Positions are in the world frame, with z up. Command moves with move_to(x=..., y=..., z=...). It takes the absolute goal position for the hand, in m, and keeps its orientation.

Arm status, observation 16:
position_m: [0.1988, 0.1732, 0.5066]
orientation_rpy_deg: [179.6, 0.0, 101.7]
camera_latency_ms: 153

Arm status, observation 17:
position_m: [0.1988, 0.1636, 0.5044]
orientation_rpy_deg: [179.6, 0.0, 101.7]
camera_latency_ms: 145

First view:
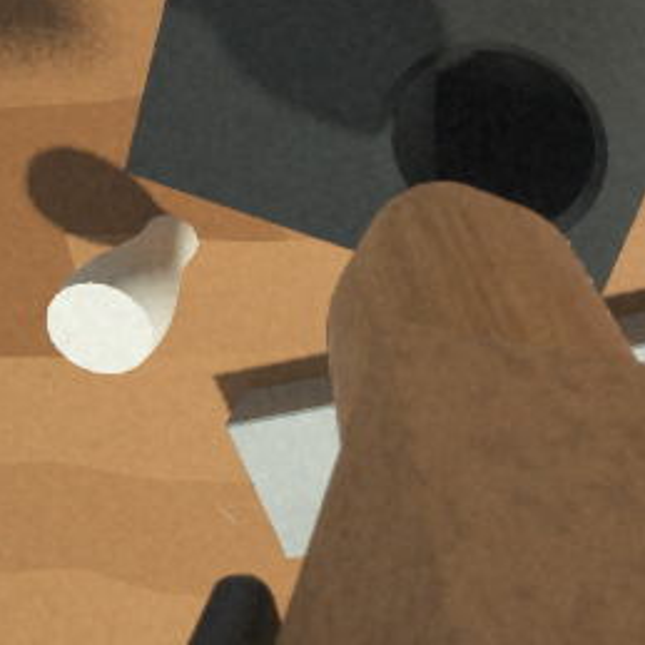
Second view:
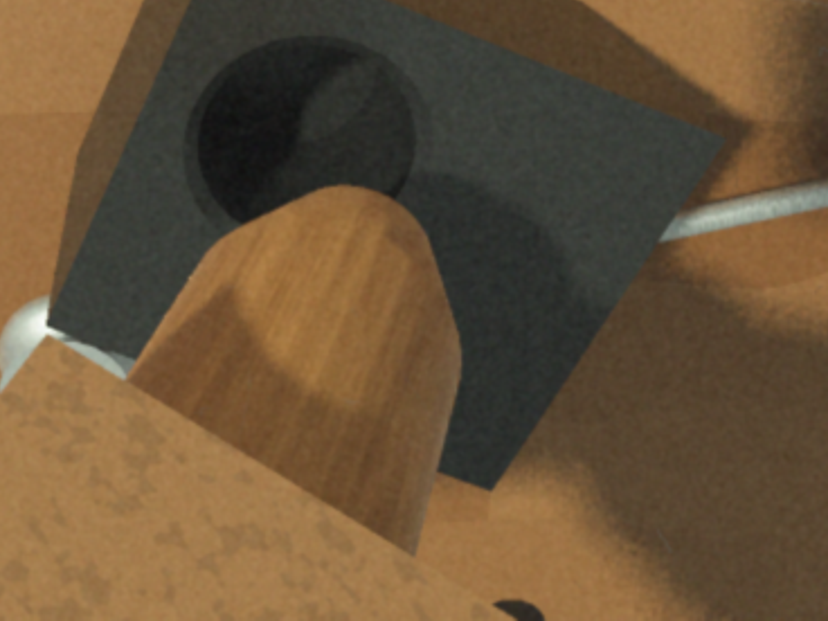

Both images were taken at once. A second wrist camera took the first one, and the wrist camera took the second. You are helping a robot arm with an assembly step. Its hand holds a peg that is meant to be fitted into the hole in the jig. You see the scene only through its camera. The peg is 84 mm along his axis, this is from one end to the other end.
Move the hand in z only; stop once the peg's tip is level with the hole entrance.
move_to(x=0.1988, y=0.1636, z=0.4781)
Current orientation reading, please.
[179.6, 0.0, 101.7]
